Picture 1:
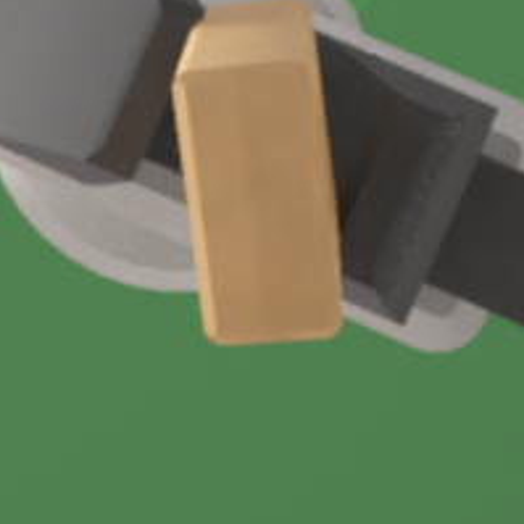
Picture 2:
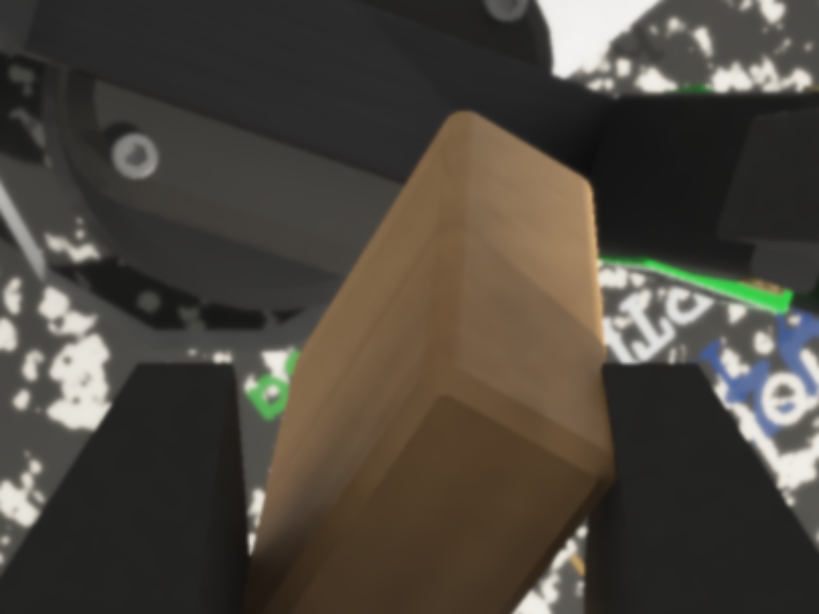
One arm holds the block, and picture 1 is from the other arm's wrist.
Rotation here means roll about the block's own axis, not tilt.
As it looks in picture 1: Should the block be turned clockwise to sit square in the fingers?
Yes

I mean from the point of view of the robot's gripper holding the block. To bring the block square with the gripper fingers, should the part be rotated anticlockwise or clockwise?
Anticlockwise
